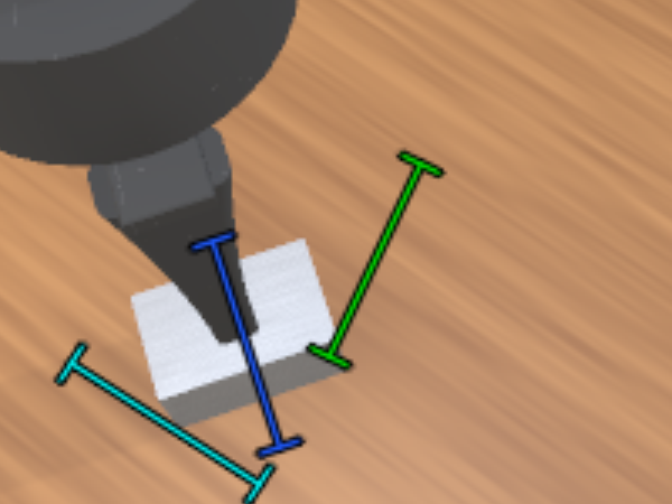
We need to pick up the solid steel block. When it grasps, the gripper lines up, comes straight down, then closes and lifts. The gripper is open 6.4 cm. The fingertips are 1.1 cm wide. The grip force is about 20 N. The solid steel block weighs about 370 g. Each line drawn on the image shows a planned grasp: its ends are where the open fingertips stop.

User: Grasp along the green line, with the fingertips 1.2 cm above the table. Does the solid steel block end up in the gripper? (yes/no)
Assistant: no
